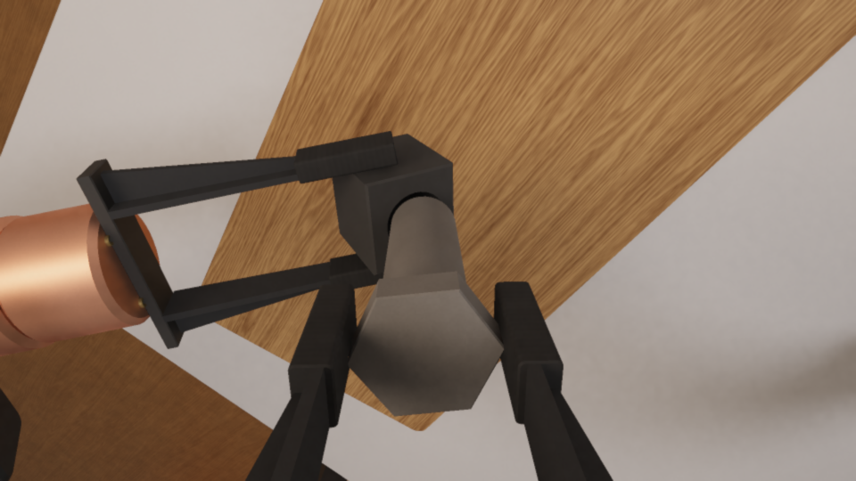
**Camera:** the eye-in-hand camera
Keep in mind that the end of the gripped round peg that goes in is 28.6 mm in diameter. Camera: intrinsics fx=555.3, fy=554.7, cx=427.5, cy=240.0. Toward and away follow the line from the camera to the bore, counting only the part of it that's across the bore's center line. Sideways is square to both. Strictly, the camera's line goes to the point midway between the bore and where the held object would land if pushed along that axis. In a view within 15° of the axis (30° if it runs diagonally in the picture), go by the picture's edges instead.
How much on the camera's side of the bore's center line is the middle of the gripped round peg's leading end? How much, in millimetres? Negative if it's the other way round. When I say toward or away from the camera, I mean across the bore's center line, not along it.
0
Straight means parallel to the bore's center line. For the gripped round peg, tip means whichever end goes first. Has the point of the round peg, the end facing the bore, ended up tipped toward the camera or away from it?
Away from it
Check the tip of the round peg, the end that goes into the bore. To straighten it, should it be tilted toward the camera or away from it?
Toward the camera
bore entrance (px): (416, 221)
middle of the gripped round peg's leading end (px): (423, 227)
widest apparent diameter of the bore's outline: 64 px
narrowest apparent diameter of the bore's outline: 51 px
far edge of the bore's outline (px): (434, 237)
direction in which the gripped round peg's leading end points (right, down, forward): [-0.01, -0.36, 0.93]
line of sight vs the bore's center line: 37 degrees
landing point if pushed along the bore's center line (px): (416, 221)
